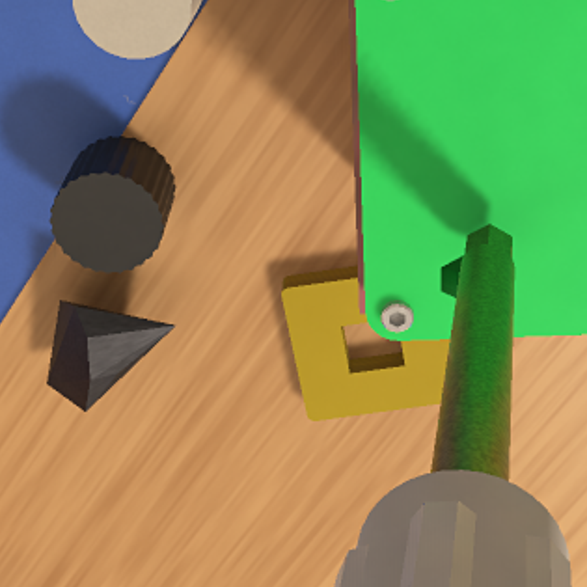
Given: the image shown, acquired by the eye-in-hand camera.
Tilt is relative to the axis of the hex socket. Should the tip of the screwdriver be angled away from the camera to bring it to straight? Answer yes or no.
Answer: no
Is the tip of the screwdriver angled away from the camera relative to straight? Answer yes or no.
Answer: yes
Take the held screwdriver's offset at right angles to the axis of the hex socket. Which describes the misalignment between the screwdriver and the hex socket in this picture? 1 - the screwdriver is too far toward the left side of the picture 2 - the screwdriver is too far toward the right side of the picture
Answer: 2
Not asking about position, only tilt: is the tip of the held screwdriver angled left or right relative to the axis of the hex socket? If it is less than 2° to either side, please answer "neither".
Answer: right
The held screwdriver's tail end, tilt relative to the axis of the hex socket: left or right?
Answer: left
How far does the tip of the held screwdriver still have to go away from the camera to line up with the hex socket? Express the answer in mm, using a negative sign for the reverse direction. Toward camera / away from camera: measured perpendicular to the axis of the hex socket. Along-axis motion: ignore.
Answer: 7.4
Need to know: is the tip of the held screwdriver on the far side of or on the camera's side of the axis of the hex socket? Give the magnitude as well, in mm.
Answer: 7.4 mm to the camera's side
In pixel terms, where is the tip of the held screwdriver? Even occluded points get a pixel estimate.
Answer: [489, 246]
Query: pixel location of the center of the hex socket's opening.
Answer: [464, 278]
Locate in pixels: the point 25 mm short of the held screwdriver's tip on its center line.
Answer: [484, 307]
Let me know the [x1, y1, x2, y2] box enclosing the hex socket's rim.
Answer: [440, 256, 487, 300]
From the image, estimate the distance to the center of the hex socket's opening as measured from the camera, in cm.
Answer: 20.6 cm
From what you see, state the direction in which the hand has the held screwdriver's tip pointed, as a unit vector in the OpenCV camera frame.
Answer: [0.12, -0.29, 0.95]
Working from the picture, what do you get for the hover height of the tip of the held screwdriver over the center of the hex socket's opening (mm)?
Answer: 4.2
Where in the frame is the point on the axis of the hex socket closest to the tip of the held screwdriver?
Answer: [466, 290]
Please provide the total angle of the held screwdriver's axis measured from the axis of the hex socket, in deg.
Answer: 11
